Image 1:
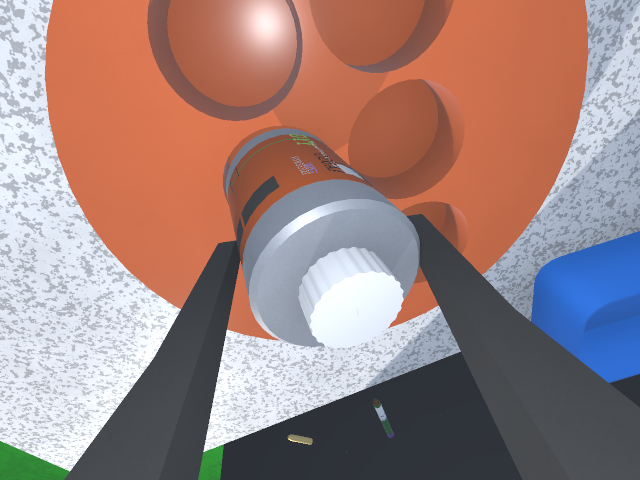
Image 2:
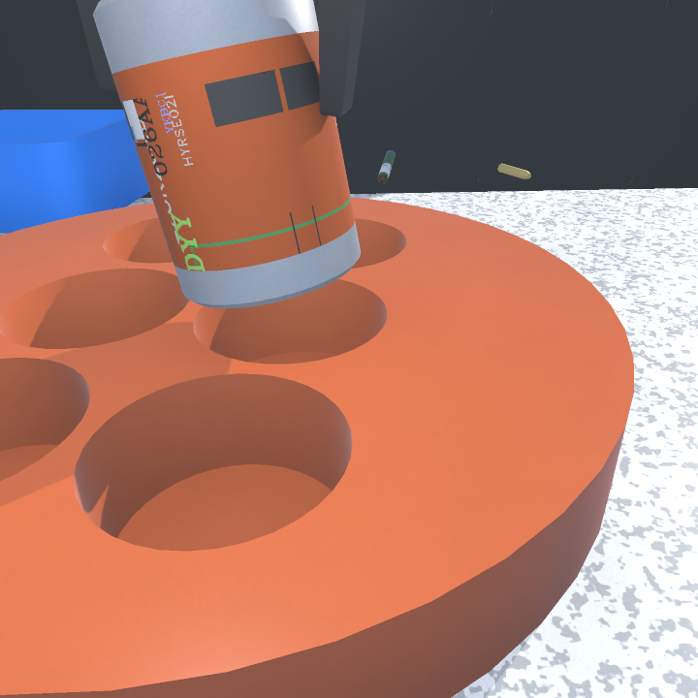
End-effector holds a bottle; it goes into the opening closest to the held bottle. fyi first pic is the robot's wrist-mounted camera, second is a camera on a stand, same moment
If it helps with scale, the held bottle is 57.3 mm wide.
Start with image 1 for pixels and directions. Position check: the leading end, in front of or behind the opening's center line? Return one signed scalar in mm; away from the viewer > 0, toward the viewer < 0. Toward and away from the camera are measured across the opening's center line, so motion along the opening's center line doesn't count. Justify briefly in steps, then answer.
Image 1: leading end at (284, 185), opening at (283, 185)
Image 2: leading end at (273, 274), opening at (290, 314)
Let g be the gap along the axis, d the offset away from image 1's camera, and s the offset to the right in image 1
s ≈ 0.4 mm
In image 1 it looks -0.2 mm out along the axis: 0.4 g + 0.92 d = -0.2
In image 2 it looks 13.1 mm out along the axis: 0.9 g + 0.38 d + 0.23 s = 13.1
Solving: g = 17.8 mm, d = -8.0 mm
=> -8.0

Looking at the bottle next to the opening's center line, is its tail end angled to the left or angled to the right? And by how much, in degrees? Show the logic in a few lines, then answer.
Leading end at (284, 185)
50 mm back along its center line: (313, 235)
If it were straight, that would be at (290, 238)
The difference has a component of 23.4 px to the right
At about 2.61 px/mm, that's 23.4 / 2.61 = 9.0 mm
Its tail end leans asin(9.0 / 50) = 10° that way, so its leading end points to the left
=> right, 10 degrees

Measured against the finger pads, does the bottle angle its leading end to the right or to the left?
left
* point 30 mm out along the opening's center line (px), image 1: (286, 210)
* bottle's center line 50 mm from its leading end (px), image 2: (231, 110)
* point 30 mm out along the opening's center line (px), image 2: (284, 230)
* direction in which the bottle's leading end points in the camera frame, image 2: [0.19, 0.89, 0.42]
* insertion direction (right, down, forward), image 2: [0.03, 0.87, 0.50]
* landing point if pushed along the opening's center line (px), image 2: (278, 324)
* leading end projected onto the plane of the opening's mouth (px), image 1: (282, 172)
